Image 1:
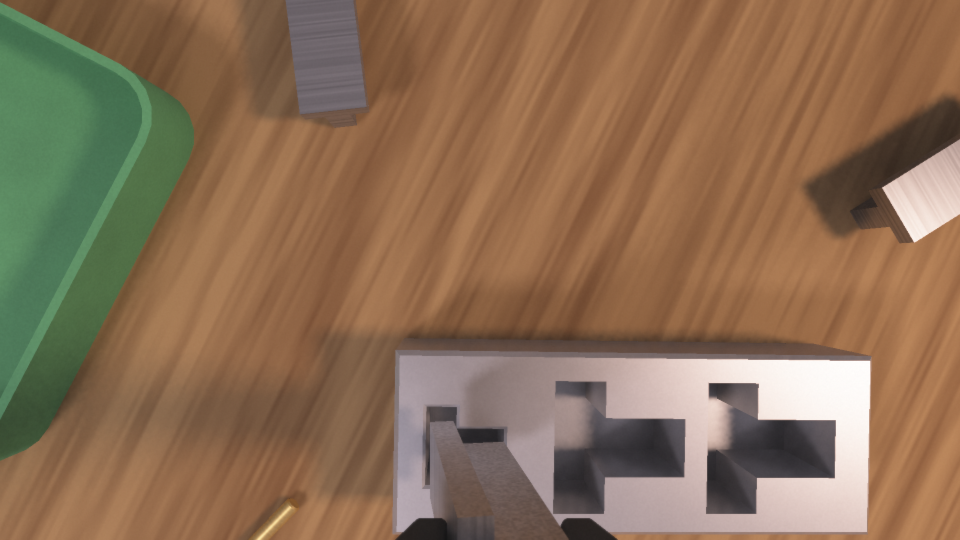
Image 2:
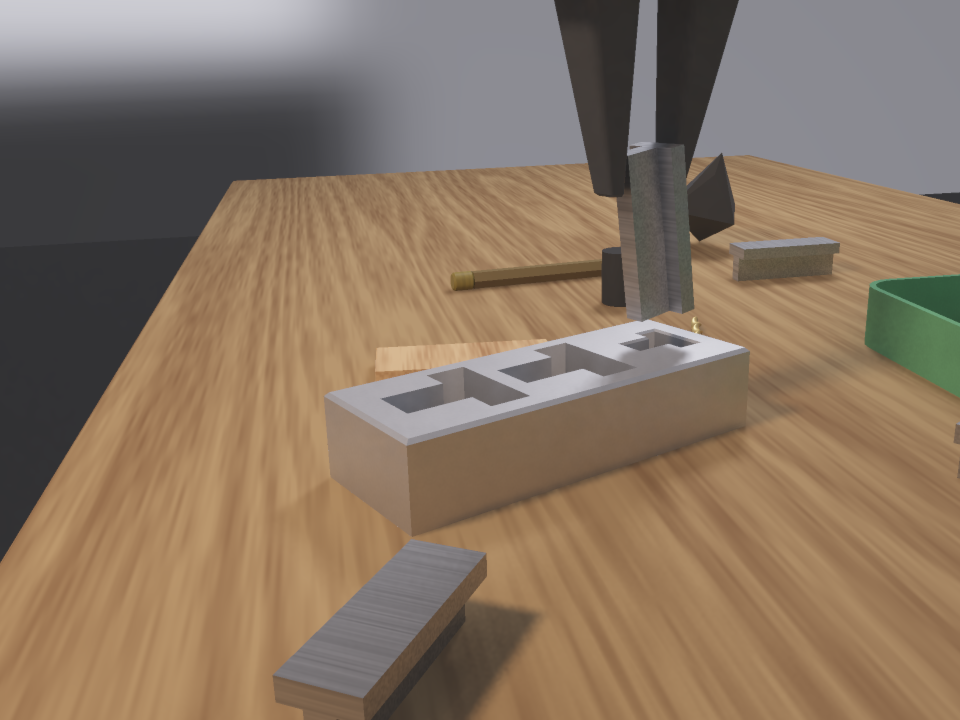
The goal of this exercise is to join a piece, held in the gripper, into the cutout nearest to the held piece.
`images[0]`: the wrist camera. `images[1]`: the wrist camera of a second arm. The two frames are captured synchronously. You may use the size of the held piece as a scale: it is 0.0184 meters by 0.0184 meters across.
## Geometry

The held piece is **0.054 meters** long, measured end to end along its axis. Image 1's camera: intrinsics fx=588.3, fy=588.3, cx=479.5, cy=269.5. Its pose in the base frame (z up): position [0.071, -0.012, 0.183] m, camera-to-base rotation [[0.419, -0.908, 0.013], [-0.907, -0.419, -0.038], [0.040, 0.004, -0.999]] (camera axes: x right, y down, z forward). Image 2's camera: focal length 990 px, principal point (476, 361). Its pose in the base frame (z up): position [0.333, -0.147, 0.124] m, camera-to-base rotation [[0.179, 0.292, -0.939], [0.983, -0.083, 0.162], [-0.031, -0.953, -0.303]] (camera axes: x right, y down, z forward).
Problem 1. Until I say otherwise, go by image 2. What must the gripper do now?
Tilt the piece's rear end 5° right and 5° farther from the camera, pivoting on its tip. Then slide it straight in.
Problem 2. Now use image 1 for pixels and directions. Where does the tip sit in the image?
(467, 457)
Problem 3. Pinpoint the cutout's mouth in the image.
(464, 446)
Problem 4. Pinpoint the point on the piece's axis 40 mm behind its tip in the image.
(498, 531)
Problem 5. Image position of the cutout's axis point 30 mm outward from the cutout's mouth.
(466, 489)
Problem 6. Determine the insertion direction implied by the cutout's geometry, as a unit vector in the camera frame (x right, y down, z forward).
[-0.04, 0.00, 1.00]
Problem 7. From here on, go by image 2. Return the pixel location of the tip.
(654, 312)
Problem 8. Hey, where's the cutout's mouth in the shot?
(653, 341)
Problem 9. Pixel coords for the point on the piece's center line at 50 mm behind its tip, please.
(642, 162)
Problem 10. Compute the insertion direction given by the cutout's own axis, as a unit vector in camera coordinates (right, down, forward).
[0.03, 0.95, 0.30]
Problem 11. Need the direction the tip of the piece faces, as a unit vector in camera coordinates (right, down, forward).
[0.14, 0.92, 0.36]
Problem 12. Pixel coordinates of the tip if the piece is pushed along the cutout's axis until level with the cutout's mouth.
(653, 341)
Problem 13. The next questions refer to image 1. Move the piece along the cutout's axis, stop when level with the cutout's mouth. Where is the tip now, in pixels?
(466, 444)
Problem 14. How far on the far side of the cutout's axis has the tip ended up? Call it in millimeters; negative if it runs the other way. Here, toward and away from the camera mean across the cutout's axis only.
-0.5
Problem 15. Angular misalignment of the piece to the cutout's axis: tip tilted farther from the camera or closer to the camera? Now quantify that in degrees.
closer, 1°
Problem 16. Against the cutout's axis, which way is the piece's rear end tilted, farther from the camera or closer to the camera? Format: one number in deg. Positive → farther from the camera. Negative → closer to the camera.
1
